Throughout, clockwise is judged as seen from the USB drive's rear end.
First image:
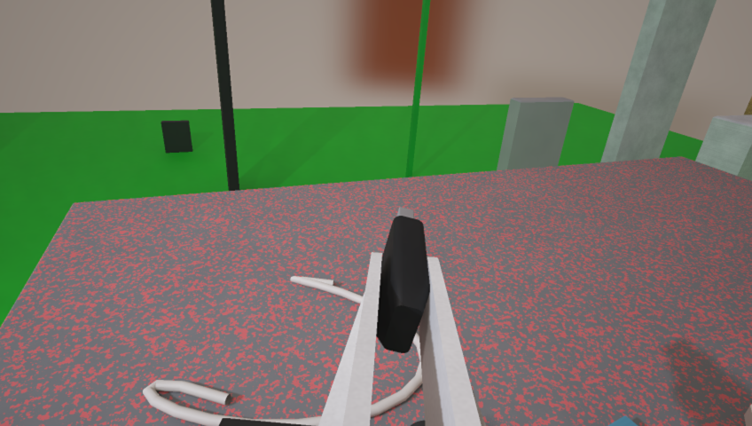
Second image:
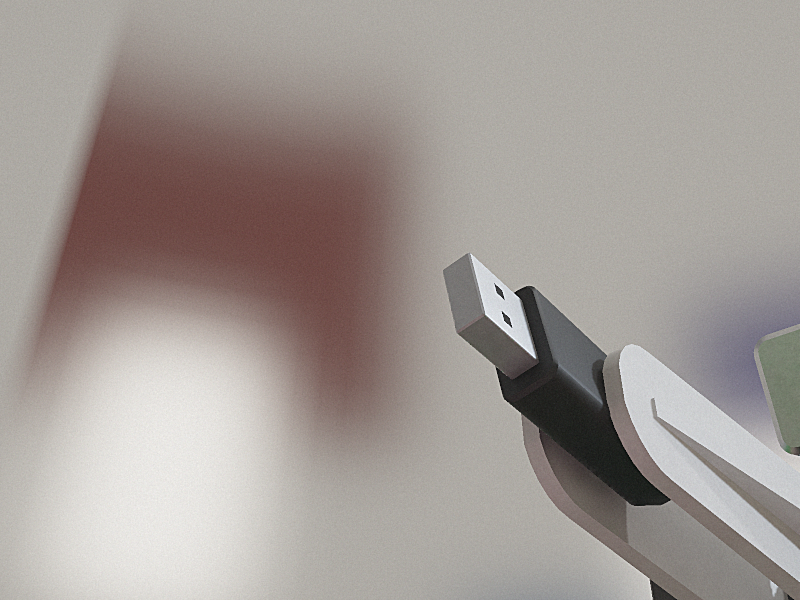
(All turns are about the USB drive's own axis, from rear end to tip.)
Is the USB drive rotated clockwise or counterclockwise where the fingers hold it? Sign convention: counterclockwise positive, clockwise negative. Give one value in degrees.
-10

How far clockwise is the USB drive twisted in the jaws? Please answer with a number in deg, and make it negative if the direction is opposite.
10
